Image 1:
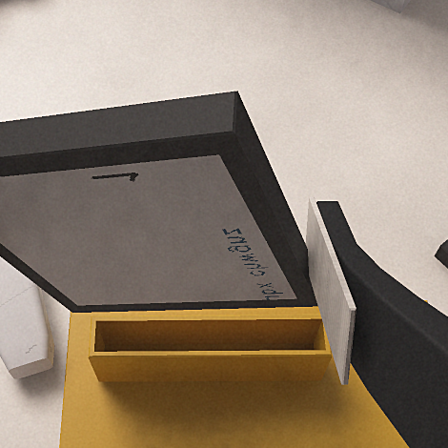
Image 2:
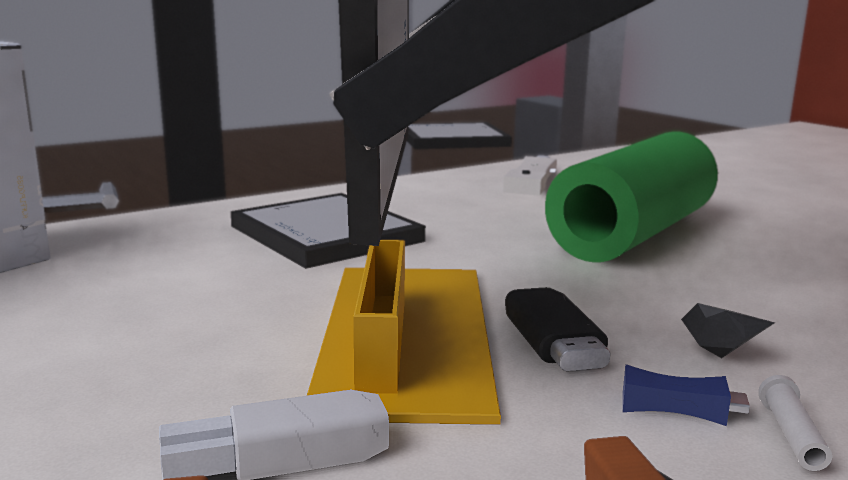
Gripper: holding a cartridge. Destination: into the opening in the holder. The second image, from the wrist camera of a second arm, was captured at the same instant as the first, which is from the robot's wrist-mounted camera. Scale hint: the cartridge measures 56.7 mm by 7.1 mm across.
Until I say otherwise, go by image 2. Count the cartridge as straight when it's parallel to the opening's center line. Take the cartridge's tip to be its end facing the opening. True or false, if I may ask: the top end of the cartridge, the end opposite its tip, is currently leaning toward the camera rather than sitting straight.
True

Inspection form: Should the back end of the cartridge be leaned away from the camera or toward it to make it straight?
The back end should be leaned 17° away from the camera.

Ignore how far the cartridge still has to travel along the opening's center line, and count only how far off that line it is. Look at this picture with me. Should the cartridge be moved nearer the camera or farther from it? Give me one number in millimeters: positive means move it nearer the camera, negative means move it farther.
-4.1 mm

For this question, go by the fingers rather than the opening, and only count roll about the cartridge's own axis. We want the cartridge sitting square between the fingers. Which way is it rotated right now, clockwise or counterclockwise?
Right now it's rotated clockwise, by 5°.

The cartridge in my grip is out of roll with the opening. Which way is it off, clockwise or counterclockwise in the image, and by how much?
Clockwise, by 6°.

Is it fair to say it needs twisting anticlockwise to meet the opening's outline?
Yes

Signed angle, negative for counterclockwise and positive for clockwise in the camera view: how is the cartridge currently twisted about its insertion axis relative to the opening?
6°
